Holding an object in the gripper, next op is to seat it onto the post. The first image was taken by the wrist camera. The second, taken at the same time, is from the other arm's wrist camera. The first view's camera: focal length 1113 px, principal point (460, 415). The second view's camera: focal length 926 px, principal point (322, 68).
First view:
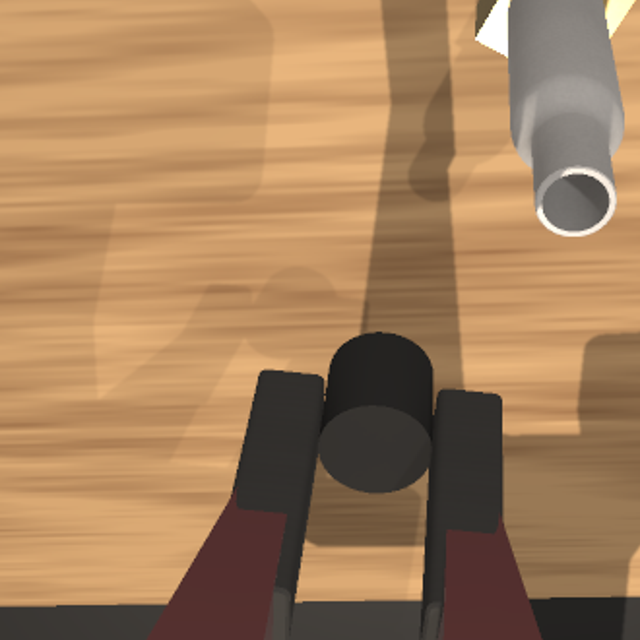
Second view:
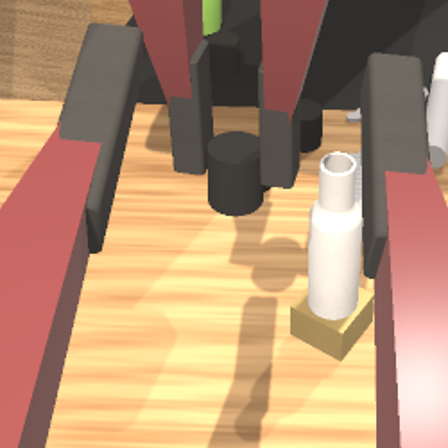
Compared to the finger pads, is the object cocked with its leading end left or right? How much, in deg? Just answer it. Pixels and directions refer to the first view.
1° left
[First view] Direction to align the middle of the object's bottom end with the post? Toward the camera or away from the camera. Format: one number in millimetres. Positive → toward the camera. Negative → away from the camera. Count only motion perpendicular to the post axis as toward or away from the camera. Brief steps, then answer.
The first view: leading end at (381, 374), post at (575, 203)
The second view: leading end at (235, 199), post at (337, 163)
Let g be the gap along the axis, d the offset away from the first view's camera, and s the offset to the right in the first view
s ≈ -30.6 mm
In the first view it looks 23.7 mm out along the axis: 0.54 g + 0.83 d + 0.14 s = 23.7
In the second view it looks -12.5 mm out along the axis: 0.77 g - 0.64 d - 0.02 s = -12.5
Solving: g = 7.1 mm, d = 29.1 mm
Answer: 29.1
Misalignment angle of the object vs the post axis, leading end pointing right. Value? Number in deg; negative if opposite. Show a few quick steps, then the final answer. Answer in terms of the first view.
Leading end at (381, 374)
10 mm back along its center line: (378, 411)
If it were straight, that would be at (377, 415)
The difference has a component of 1.7 px right
At about 6.27 px/mm, that's 1.7 / 6.27 = 0.3 mm
Its rear end leans asin(0.3 / 10) = 2° that way, so its leading end points left
Answer: -2
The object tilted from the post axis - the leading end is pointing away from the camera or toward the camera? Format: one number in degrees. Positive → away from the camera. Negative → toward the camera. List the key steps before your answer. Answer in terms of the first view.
If it were straight, the object would be seen about 41° from end-on
It's seen about 36° from end-on
Its rear end leans 41 - 36 = 5° toward the camera, so its leading end points away from the camera
Answer: 5
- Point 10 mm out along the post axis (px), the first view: (579, 240)
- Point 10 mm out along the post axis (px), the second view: (338, 140)
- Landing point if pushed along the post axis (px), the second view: (236, 216)
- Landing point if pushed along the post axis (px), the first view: (384, 347)
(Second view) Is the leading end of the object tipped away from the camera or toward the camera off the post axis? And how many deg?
5° toward
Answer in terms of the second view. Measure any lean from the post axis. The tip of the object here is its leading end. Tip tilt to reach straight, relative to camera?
5° away from the camera.
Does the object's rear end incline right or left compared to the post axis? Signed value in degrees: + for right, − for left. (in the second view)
2
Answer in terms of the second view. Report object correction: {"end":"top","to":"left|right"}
{"end":"top","to":"left"}
